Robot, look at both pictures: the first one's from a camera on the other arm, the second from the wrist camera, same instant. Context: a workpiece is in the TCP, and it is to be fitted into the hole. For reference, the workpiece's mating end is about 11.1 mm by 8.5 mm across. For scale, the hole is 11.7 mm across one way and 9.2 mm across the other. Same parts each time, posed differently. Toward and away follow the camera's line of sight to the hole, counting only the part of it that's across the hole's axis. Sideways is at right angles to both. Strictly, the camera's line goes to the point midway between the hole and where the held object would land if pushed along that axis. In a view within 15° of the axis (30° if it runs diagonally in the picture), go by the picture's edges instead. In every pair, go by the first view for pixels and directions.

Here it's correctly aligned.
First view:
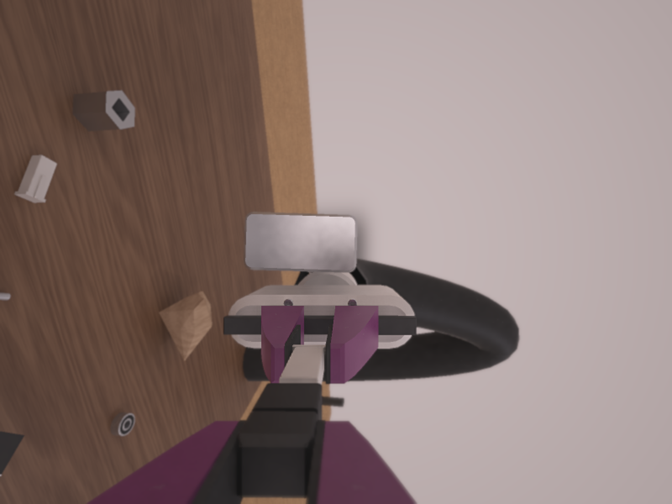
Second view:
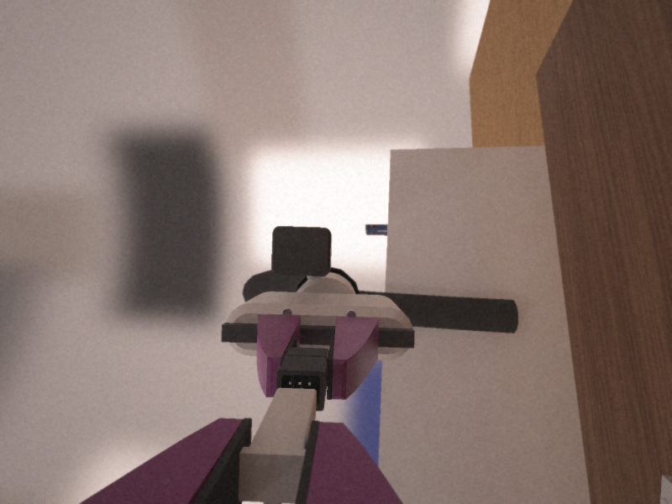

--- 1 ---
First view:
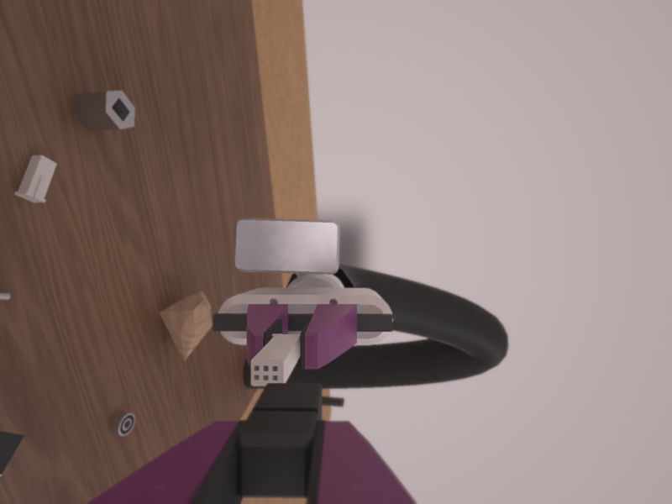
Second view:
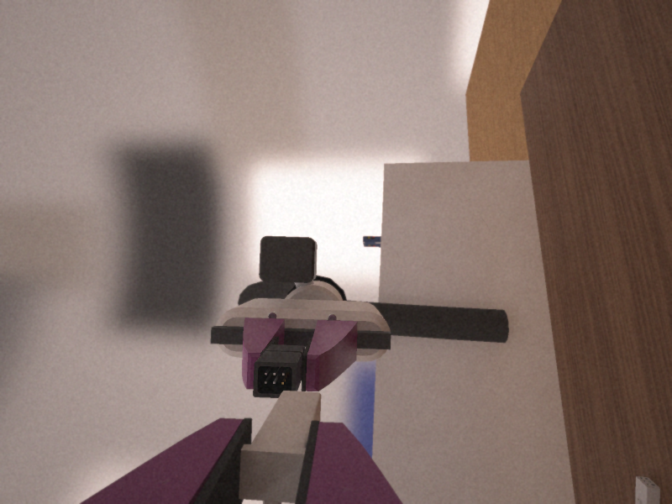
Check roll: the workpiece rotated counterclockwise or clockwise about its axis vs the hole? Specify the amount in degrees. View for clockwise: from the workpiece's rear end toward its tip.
0°
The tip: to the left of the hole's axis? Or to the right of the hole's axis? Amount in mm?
left, 10.9 mm
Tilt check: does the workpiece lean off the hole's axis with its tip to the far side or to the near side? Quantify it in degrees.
far side, 1°
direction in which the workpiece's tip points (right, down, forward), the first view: [-0.06, 0.00, -1.00]
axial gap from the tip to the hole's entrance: 20.6 mm
